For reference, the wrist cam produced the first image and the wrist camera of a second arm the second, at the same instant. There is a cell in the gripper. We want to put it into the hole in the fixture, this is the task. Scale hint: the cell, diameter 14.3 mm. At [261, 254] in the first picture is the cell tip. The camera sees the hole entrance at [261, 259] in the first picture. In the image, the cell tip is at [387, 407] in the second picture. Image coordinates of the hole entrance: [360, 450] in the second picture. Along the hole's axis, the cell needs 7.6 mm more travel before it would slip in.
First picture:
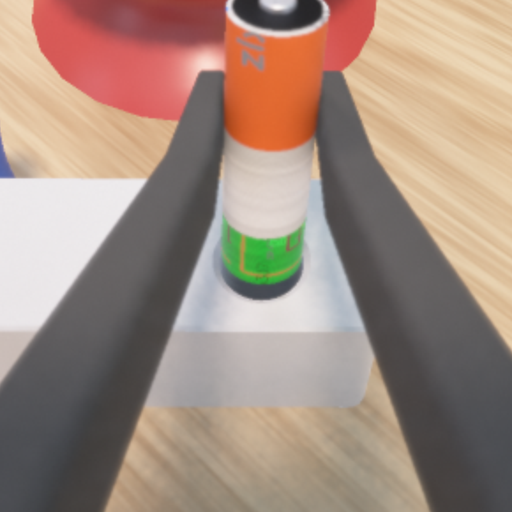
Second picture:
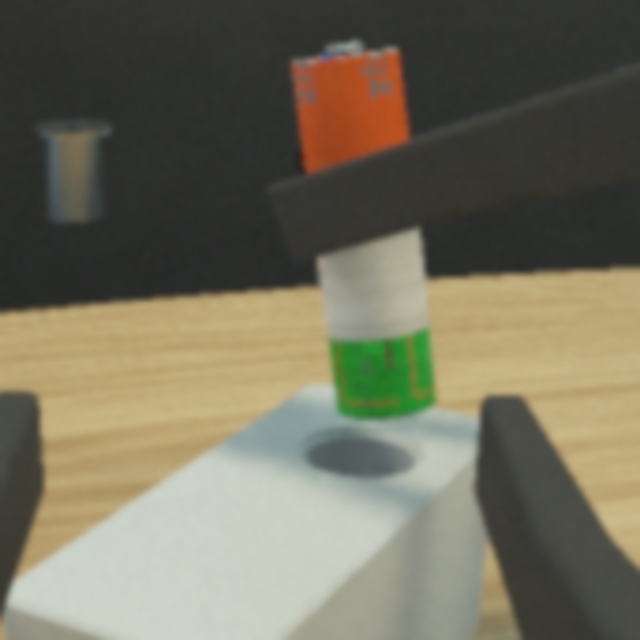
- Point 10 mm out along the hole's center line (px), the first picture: [261, 229]
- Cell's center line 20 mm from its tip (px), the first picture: [267, 170]
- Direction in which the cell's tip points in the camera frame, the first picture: [-0.05, 0.78, 0.63]
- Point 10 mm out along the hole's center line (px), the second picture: [364, 386]
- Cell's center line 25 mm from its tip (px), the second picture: [367, 233]
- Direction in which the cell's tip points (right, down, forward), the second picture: [0.13, 0.94, 0.31]
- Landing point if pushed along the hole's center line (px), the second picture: [384, 456]
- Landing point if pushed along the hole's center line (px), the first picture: [261, 276]
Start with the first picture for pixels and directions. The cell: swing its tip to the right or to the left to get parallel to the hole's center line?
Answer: Right
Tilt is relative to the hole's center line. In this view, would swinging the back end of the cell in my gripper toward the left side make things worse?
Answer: No
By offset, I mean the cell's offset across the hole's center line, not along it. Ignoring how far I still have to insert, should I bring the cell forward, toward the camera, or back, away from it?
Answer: I should bring it back.
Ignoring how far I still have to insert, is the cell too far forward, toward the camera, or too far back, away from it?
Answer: It's too far forward.
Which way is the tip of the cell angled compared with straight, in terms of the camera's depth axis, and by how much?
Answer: Toward the camera, 11.4°
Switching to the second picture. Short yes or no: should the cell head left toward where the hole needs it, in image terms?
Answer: Yes
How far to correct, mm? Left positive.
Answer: 3 mm
